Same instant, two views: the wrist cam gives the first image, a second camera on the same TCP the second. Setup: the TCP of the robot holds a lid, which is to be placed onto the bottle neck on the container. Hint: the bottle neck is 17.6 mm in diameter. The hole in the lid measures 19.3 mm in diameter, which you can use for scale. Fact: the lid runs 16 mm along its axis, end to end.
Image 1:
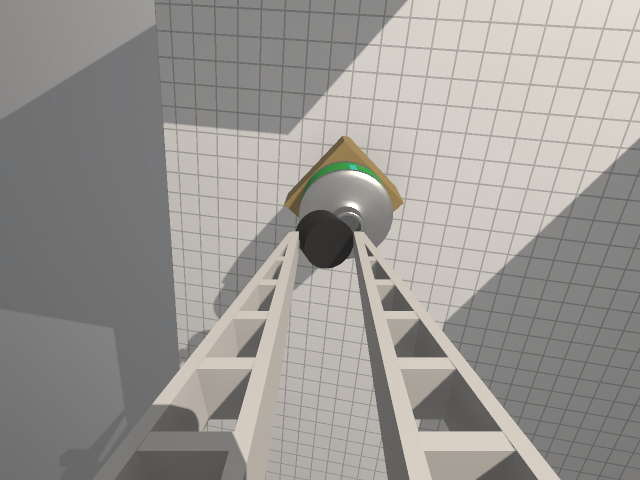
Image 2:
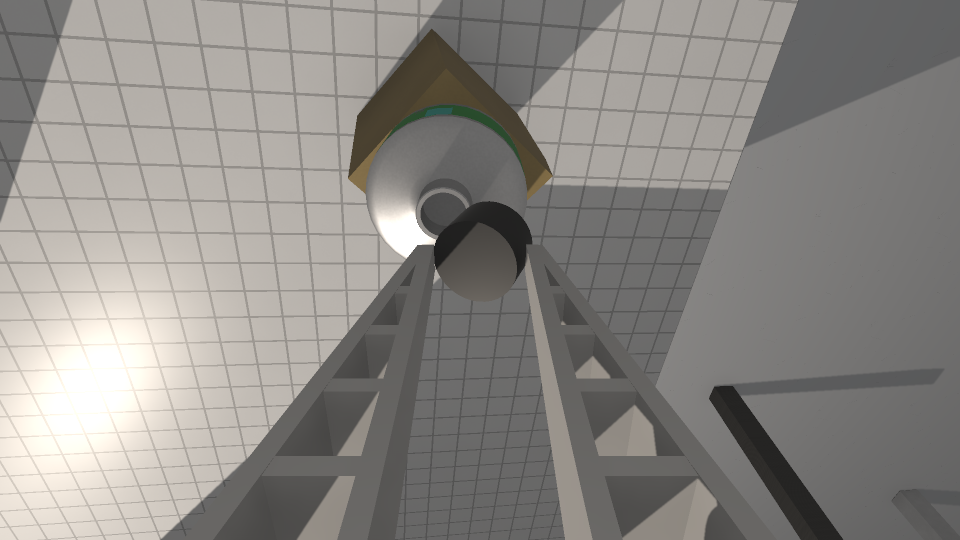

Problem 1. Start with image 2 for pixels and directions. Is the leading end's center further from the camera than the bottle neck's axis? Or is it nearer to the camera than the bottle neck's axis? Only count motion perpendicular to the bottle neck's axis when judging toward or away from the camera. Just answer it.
further
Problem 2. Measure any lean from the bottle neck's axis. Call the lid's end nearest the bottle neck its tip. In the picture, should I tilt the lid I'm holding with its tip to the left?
Yes
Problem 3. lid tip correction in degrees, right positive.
-20
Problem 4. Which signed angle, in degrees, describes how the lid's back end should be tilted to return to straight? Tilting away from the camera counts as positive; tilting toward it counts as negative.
-3°
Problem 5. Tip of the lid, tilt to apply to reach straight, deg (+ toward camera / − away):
-3°
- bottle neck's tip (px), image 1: (347, 228)
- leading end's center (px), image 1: (318, 232)
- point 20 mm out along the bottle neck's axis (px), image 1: (349, 244)
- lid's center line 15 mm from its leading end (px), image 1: (329, 244)
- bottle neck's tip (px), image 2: (443, 215)
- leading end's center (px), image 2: (493, 239)
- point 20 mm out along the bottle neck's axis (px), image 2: (439, 240)
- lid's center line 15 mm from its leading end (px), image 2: (474, 261)
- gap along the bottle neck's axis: 13.0 mm
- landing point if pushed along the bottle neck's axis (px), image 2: (492, 223)
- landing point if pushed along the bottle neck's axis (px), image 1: (319, 223)
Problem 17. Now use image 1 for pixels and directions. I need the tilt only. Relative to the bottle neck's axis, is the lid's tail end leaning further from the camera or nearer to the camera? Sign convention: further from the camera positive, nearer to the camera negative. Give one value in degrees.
-1
